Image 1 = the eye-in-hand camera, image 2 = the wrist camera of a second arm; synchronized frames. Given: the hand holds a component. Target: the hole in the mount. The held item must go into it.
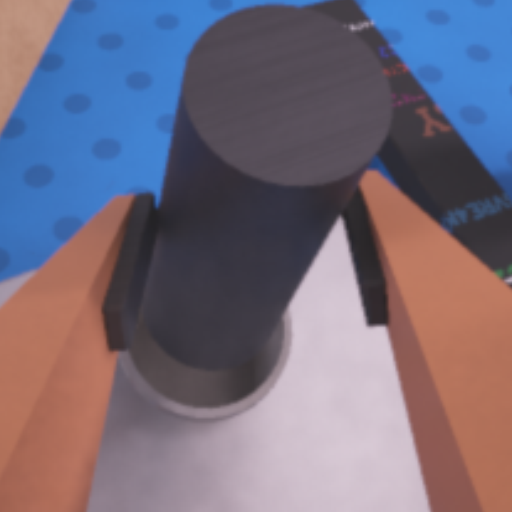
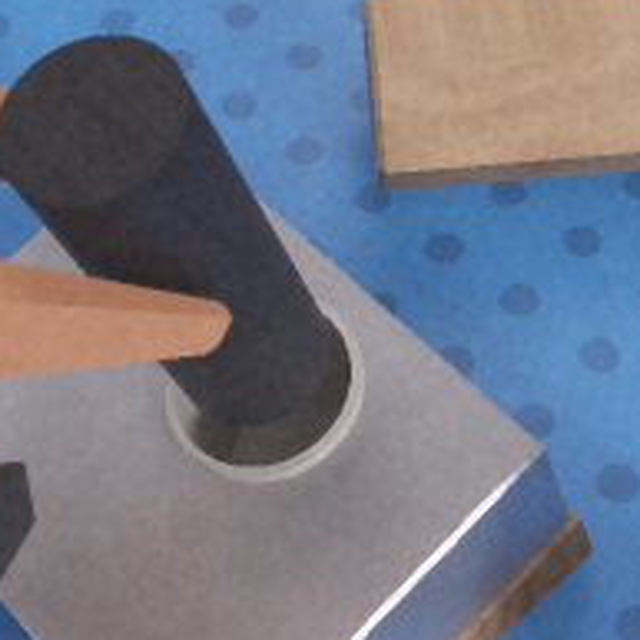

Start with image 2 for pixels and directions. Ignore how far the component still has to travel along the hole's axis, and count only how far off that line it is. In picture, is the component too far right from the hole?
Yes
